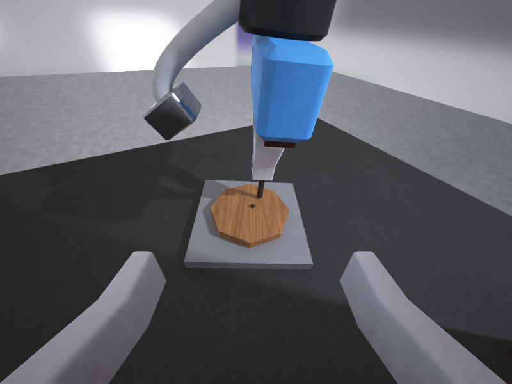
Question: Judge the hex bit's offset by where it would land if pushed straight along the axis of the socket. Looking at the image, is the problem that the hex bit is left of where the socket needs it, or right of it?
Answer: It's right of it.
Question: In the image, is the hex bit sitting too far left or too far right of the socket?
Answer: Right
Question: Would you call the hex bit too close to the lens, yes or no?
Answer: No
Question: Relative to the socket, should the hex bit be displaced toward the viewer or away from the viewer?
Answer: Toward the viewer
